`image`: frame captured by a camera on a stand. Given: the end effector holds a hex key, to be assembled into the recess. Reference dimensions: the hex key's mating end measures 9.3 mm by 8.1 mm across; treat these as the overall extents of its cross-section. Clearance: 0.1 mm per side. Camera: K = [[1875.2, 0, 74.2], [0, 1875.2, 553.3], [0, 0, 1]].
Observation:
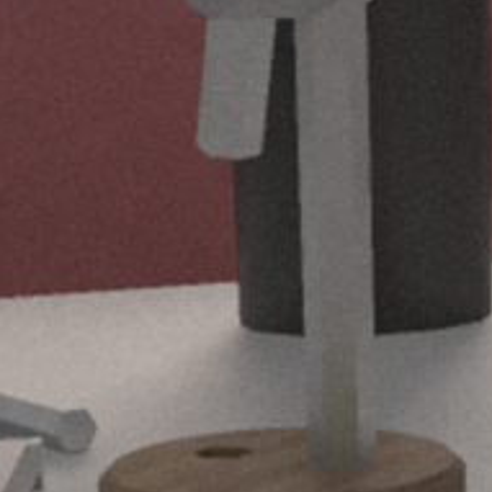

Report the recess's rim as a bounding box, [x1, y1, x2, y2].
[193, 446, 255, 458]
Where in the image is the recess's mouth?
(224, 452)
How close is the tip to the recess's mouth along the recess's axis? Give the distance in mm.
42.9 mm
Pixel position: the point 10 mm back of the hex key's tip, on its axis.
(235, 81)
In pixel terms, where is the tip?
(228, 151)
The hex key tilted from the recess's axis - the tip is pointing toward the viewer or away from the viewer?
away
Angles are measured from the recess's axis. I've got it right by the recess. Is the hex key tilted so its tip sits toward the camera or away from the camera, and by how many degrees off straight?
Tip away from the camera, 13°
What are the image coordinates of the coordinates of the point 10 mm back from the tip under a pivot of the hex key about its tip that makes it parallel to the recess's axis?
(225, 79)
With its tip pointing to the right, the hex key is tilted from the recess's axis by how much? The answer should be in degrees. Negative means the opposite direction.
-8
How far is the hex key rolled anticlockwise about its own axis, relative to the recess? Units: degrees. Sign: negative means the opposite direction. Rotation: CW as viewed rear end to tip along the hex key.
-6
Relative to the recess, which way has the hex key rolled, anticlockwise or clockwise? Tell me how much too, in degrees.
6° clockwise
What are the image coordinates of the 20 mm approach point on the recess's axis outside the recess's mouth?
(218, 316)
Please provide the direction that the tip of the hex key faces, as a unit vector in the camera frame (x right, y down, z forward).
[-0.06, 0.88, 0.46]
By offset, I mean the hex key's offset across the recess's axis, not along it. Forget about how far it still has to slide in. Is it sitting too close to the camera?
No
